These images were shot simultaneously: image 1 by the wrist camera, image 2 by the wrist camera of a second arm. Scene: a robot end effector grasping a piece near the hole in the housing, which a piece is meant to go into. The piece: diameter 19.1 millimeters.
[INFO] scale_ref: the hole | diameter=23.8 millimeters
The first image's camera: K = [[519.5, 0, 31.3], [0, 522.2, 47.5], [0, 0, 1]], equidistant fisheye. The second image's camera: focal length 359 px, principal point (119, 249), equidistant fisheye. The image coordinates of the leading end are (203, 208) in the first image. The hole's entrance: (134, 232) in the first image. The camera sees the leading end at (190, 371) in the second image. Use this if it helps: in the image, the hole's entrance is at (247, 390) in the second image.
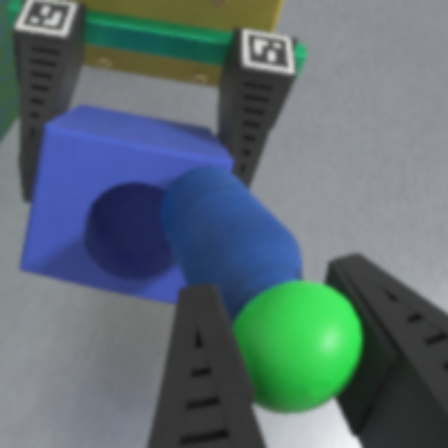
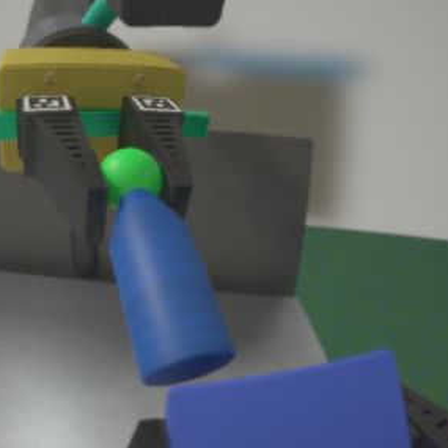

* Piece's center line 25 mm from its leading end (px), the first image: (236, 258)
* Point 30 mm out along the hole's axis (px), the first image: (125, 288)
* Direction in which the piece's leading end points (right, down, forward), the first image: [0.08, -0.05, 1.00]
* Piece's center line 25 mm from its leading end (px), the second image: (157, 264)
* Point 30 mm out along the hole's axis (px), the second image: (227, 269)
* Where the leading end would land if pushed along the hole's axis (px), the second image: (192, 391)
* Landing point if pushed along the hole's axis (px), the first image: (201, 203)
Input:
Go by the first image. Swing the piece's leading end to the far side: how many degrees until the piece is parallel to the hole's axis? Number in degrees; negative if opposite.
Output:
+5
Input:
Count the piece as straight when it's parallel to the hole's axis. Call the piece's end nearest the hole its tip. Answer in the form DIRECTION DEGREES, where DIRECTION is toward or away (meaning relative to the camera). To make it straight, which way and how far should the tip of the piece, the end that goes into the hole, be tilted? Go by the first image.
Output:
away 5
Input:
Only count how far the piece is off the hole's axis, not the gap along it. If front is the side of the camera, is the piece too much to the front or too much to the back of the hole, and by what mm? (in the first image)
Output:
Too much to the front, 6 mm.
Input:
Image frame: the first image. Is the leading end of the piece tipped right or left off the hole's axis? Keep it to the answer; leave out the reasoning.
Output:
Left
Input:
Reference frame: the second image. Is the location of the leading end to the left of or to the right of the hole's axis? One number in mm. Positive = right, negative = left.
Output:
-11
